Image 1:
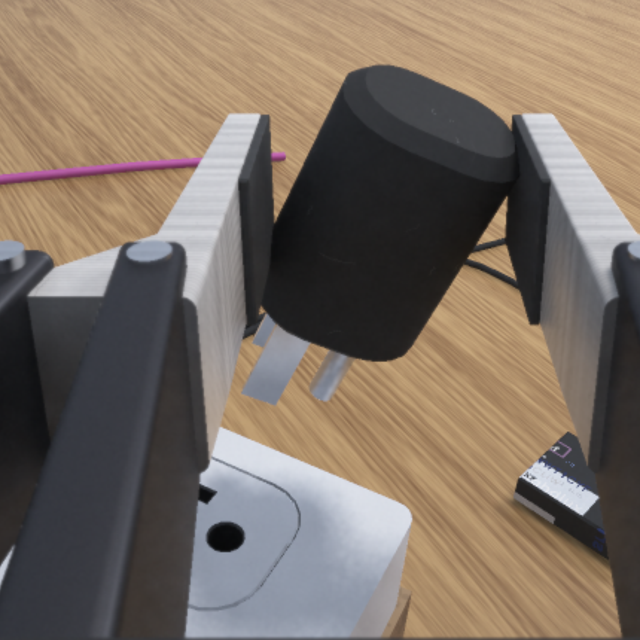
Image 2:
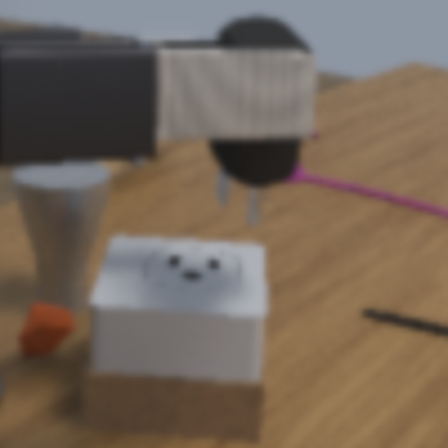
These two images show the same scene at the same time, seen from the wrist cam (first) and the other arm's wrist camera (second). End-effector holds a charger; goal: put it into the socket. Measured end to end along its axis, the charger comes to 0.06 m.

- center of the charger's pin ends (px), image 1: [289, 381]
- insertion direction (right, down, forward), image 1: [-0.12, 0.91, 0.40]
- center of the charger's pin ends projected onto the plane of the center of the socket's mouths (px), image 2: [242, 281]
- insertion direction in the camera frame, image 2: [-0.02, 0.88, 0.48]
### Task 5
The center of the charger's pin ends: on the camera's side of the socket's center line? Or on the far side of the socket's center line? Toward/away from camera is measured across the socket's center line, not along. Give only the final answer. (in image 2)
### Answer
camera's side
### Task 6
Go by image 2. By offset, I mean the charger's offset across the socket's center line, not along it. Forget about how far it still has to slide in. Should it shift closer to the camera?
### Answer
No
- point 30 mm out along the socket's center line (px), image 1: [205, 387]
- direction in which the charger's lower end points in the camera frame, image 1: [-0.42, 0.78, 0.46]
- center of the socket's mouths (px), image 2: [193, 268]
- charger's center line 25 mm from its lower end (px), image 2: [254, 142]
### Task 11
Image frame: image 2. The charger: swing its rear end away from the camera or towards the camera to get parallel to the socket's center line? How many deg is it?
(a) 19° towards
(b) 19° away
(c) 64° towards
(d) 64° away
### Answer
b
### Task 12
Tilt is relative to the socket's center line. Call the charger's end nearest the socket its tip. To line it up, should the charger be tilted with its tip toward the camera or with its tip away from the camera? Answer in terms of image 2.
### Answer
Tilt it 19° with its tip toward the camera.
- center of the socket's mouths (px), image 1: [197, 523]
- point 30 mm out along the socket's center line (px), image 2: [197, 179]
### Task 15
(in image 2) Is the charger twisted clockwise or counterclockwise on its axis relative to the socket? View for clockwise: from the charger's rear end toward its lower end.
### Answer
counterclockwise
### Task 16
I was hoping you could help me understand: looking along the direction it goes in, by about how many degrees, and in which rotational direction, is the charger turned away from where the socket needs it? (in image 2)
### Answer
24° counterclockwise
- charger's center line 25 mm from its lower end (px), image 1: [345, 281]
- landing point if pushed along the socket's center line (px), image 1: [279, 482]
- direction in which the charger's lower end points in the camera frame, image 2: [0.00, 0.68, 0.73]
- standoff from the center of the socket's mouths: 23.8 mm
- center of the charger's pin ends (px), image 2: [247, 209]
